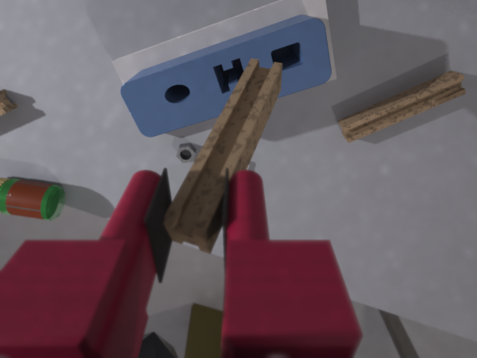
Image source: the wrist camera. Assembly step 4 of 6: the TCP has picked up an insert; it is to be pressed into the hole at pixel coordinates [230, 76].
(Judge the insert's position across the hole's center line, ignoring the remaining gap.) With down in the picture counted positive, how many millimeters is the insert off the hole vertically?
-7.5 mm

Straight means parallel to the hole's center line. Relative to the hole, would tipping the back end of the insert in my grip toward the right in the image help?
Yes

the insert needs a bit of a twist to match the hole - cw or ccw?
ccw

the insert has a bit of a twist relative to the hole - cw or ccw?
cw

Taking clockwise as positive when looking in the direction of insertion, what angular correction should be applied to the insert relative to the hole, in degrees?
-17.9°

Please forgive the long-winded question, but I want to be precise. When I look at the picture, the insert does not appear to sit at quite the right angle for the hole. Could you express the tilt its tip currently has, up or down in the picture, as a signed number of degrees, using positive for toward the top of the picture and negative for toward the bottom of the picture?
+24.9°

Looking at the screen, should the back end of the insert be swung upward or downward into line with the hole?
upward

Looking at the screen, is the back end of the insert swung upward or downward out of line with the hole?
downward

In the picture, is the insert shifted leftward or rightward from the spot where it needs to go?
It's shifted rightward.

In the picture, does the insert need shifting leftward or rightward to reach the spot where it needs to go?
It needs shifting leftward.
